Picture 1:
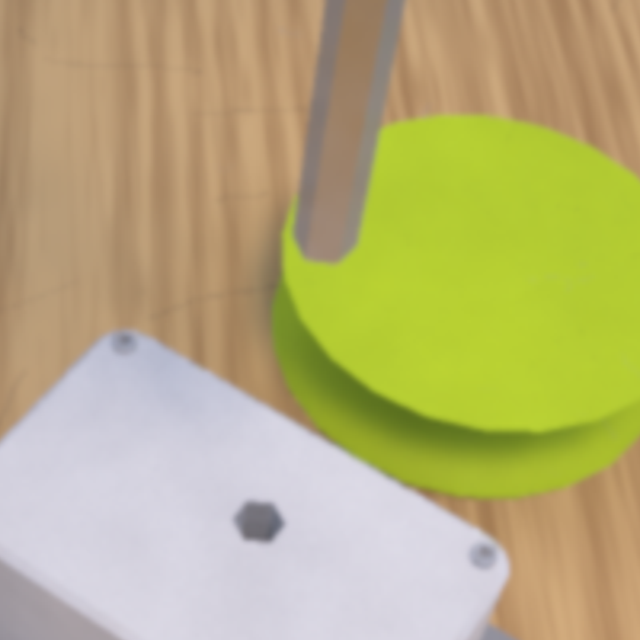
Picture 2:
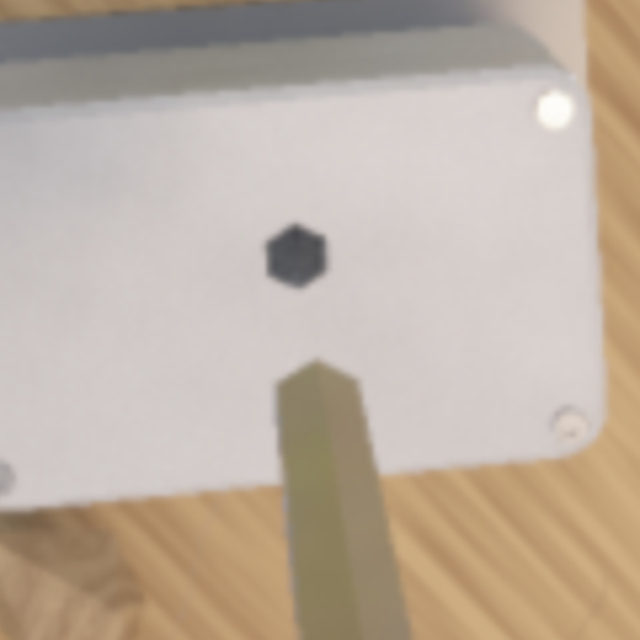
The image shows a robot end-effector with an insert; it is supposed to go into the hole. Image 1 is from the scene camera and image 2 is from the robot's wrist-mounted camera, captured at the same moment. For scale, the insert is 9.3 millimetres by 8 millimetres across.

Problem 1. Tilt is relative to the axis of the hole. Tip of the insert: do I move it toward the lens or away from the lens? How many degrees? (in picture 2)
Away from the lens, 3.0°

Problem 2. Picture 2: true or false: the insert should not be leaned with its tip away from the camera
false

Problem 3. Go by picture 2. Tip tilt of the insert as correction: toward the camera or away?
As correction, the tip should be tilted 3.0° away from the camera.

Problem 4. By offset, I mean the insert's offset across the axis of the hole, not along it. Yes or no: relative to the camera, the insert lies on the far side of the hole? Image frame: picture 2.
No

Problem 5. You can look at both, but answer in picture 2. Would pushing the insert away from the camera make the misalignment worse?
No

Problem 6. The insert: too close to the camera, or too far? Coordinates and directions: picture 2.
Too close
